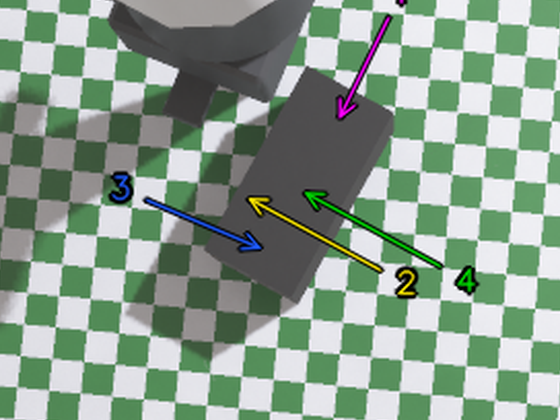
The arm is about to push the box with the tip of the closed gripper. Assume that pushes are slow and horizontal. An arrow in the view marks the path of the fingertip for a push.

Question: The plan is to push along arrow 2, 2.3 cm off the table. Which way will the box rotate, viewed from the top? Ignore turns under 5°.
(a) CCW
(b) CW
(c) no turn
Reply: b

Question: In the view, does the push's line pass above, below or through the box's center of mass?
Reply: Below it

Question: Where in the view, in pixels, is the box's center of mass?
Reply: (302, 188)
